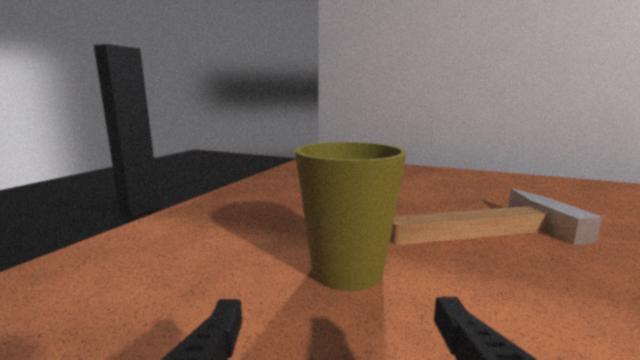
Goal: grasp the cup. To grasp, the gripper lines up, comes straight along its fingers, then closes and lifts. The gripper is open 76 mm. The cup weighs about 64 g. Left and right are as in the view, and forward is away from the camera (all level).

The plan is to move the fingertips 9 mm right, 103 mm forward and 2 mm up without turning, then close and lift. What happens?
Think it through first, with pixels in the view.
Open fingertips: (288, 214) and (398, 213)
Their height above the table: 51 mm
Way in: clear.
The fingers overlap it by 22 mm from their tips.
Width at the pads: 60 mm
Once gripped, the pads press on it about 20° from head-on.
Weight: about 64 g
Center of mass: (348, 216)
The pads can hold that.
Answer: It's held firmly, and lifts cleanly.
